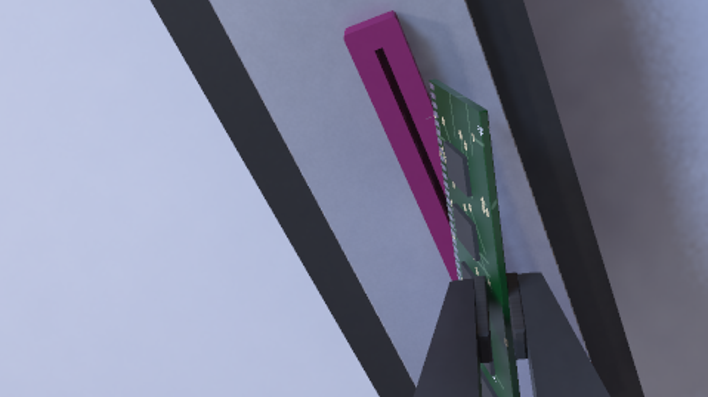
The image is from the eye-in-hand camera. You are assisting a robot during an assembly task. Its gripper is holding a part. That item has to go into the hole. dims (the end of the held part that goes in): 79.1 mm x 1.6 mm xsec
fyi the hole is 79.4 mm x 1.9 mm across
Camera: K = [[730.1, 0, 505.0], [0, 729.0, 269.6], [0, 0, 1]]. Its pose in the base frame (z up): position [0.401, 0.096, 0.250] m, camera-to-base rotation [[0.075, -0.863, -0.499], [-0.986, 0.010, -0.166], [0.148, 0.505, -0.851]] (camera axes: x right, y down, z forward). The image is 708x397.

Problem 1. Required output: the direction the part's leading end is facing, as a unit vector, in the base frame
[-0.13, 0.17, -0.98]
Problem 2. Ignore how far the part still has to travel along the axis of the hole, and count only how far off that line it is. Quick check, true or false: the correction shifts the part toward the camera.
True
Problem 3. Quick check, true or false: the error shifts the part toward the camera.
False
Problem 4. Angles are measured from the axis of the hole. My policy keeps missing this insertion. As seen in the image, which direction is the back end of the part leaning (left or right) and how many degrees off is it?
Right, 11 degrees
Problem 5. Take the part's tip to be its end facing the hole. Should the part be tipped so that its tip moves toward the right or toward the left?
Its tip should move toward the right.
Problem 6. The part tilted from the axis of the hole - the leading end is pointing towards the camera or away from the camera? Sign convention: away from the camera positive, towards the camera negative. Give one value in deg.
6
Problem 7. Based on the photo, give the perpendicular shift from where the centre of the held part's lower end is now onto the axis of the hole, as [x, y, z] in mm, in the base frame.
[6.5, 2.4, 0.0]
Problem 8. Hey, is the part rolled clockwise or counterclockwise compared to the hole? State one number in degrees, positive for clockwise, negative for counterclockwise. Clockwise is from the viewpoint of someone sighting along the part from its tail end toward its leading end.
14
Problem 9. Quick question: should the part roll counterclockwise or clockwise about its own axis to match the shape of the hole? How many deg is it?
14 degrees counterclockwise
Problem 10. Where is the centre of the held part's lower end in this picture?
(456, 246)
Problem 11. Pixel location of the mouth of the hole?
(443, 202)
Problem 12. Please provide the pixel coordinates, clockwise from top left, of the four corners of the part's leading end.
(429, 88), (437, 86), (478, 378), (472, 379)
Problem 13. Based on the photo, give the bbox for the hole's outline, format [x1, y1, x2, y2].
[377, 53, 497, 320]
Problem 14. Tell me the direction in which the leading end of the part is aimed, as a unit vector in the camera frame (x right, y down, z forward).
[-0.32, -0.38, 0.87]
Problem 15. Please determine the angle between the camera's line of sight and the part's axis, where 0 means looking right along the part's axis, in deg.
26
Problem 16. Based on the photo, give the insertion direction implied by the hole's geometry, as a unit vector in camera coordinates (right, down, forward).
[-0.15, -0.50, 0.85]
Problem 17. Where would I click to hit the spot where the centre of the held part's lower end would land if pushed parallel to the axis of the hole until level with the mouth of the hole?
(452, 225)
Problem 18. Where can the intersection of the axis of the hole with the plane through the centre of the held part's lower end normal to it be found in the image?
(447, 222)
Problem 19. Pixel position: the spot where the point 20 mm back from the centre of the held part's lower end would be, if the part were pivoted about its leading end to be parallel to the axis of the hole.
(465, 291)
